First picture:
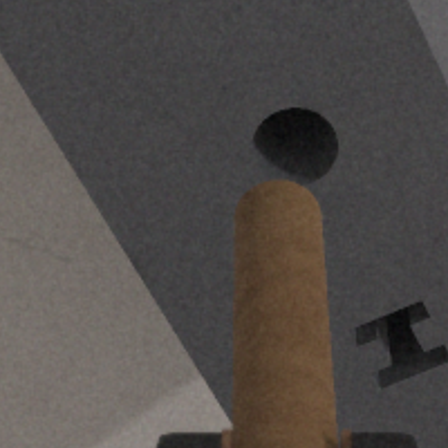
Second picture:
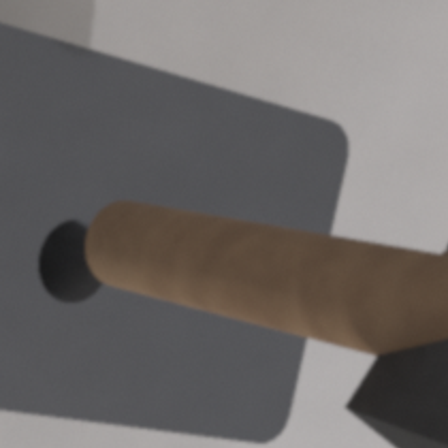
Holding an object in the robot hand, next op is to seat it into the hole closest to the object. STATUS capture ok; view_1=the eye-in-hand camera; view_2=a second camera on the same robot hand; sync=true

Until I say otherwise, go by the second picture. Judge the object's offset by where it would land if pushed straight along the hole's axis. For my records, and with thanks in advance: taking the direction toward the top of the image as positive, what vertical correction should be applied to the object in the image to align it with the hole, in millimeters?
-2.4 mm

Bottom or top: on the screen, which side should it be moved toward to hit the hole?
bottom

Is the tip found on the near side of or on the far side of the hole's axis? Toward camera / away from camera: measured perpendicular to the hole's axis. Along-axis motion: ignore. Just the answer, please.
Near side
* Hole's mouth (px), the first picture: [295, 147]
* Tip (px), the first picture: [277, 218]
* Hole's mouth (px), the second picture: [74, 261]
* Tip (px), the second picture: [122, 243]
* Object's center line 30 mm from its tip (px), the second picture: [379, 299]
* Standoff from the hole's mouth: 8.4 mm
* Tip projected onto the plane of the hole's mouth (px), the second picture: [68, 231]
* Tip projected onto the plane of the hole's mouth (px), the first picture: [276, 170]

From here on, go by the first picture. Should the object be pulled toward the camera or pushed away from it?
pulled
